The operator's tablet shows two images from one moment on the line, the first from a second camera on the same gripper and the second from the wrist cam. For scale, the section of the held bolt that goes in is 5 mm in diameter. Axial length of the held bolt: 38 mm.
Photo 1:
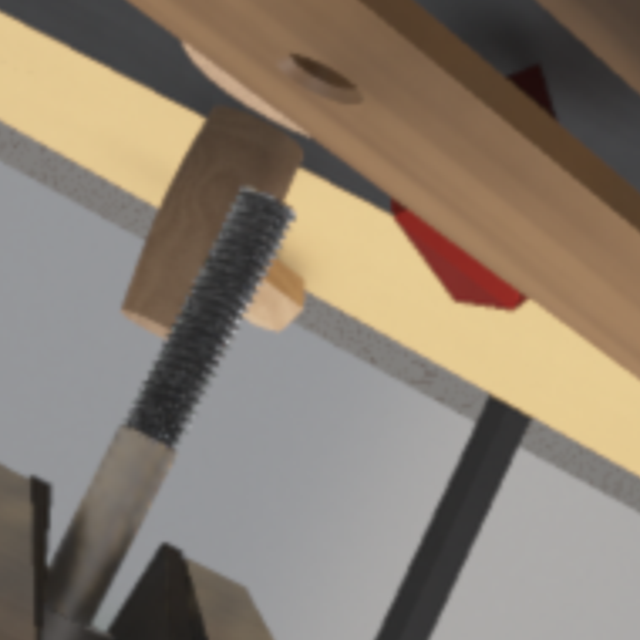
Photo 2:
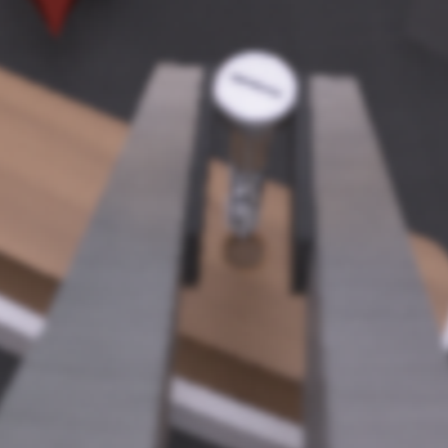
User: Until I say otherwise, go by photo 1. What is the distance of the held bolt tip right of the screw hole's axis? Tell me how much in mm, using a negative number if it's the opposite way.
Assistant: 0.9
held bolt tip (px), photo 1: [269, 200]
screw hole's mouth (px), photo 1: [318, 79]
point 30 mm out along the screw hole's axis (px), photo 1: [143, 424]
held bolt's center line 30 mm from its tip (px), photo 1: [90, 554]
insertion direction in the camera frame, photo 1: [0.44, -0.88, 0.18]
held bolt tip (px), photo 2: [242, 220]
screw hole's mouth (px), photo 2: [245, 250]
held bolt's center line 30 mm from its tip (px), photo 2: [252, 120]
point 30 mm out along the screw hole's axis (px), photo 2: [256, 161]
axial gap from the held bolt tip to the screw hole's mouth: 10.3 mm
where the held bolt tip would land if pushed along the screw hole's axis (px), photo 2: [239, 247]
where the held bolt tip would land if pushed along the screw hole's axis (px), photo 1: [327, 86]

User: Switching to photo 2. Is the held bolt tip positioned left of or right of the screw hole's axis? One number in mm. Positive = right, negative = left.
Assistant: -1.0

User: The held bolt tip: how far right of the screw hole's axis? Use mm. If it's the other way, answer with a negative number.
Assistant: -1.0
